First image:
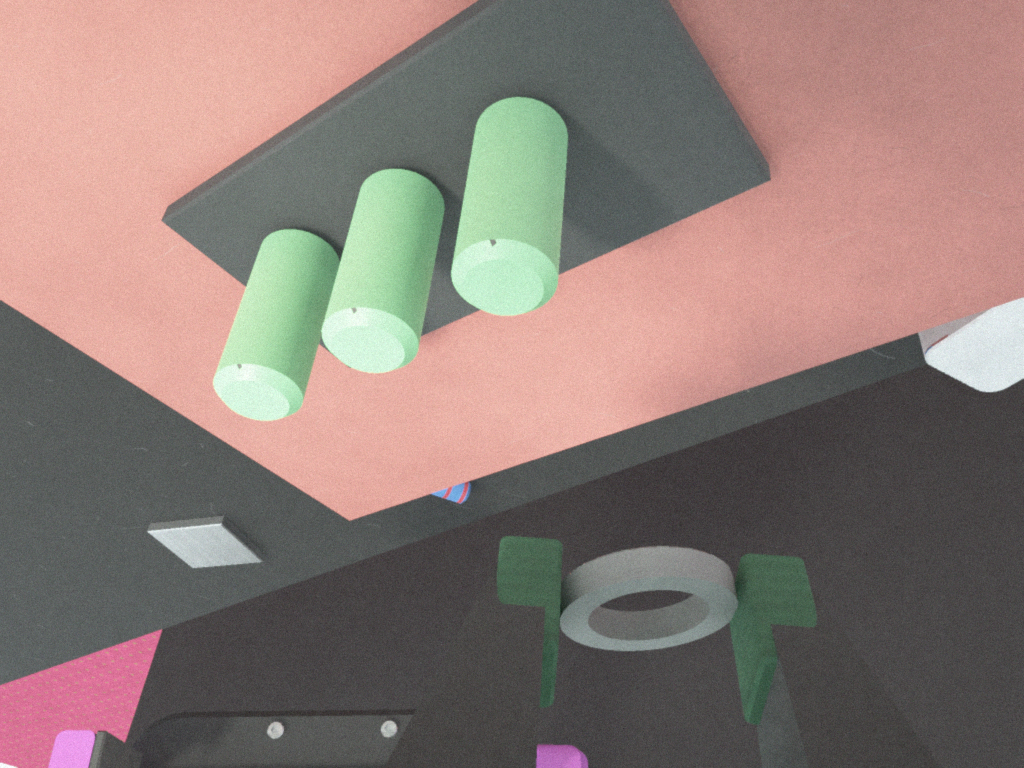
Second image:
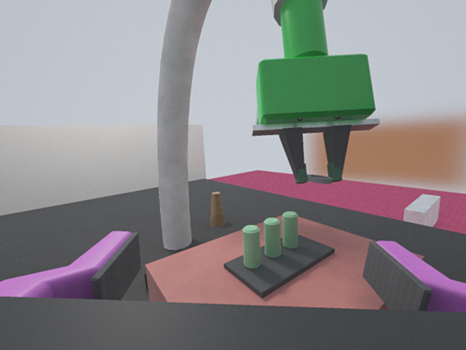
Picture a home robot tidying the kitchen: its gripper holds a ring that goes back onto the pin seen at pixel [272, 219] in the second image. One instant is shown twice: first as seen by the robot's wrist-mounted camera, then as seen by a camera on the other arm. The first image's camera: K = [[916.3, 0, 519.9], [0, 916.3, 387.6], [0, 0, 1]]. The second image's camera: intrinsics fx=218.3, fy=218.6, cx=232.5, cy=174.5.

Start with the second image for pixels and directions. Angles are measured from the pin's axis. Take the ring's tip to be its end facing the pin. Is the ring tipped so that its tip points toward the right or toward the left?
Its tip points toward the left.
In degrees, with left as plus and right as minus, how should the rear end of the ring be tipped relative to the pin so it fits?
+7°
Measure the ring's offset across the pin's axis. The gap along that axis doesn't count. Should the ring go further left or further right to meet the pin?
left
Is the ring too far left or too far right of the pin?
right
